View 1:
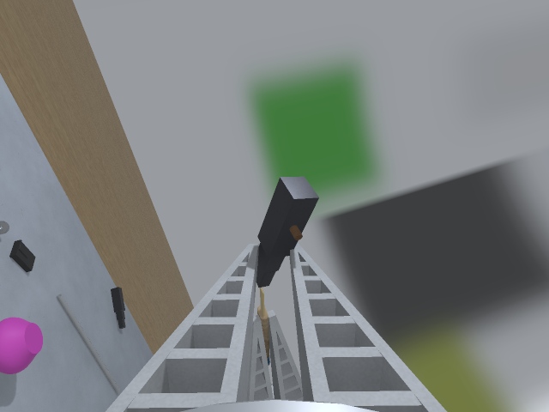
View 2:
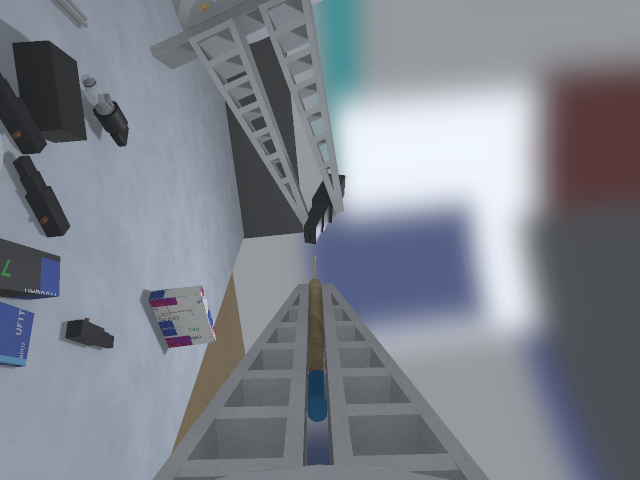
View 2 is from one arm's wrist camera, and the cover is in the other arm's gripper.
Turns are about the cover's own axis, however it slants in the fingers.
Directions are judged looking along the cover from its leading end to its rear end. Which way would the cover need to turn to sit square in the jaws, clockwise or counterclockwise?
counterclockwise
